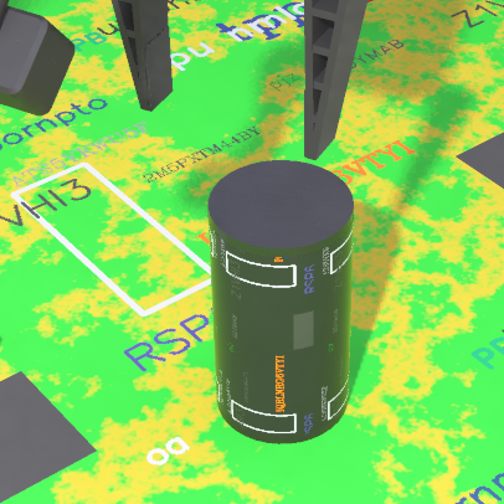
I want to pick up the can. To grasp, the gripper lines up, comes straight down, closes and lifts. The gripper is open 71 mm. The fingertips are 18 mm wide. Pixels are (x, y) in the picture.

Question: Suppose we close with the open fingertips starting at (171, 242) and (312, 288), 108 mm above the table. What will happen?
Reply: It slips out as the fingers close.
